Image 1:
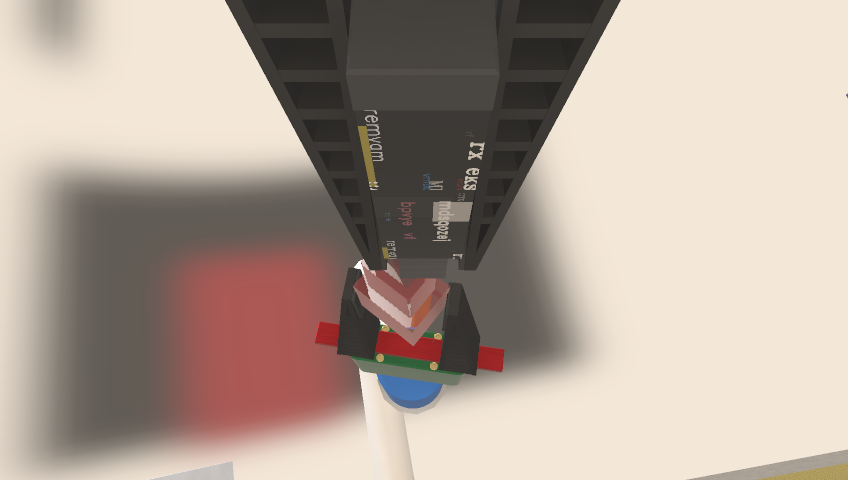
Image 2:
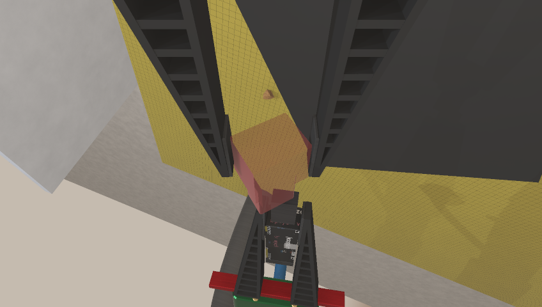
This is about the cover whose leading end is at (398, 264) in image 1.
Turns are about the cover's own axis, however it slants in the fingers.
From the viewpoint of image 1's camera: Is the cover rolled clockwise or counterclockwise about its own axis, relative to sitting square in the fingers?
Clockwise
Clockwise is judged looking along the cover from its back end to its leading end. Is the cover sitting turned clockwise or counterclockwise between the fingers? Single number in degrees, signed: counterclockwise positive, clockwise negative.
+30
